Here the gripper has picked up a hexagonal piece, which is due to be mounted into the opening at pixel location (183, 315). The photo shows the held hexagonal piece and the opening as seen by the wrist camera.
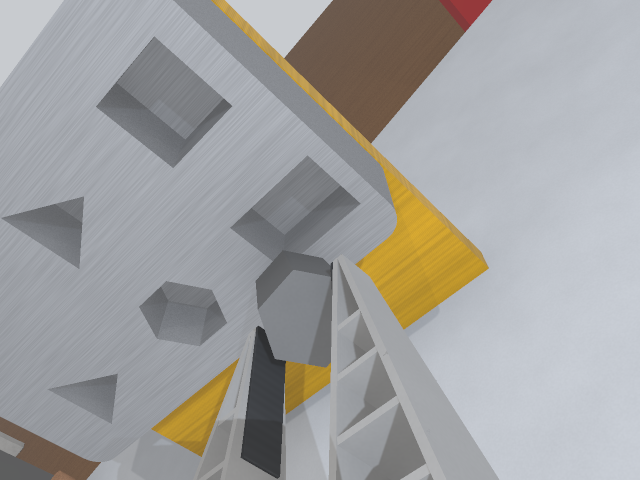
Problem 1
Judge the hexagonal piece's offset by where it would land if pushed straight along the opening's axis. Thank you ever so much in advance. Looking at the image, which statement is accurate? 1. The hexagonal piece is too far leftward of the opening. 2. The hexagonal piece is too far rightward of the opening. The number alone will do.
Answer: 2

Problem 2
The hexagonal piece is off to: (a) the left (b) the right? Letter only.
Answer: b

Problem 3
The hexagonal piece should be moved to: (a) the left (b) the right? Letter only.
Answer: a

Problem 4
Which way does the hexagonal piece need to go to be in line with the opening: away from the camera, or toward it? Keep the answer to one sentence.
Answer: It needs to go away from the camera.

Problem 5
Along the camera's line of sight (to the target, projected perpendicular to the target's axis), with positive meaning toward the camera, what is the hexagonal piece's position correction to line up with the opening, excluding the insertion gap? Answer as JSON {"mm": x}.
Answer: {"mm": -24}

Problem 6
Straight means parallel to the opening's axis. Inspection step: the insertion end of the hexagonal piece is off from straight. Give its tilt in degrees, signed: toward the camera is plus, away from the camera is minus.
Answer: -28°

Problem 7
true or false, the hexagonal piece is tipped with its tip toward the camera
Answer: false

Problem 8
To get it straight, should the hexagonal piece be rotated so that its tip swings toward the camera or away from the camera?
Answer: Toward the camera
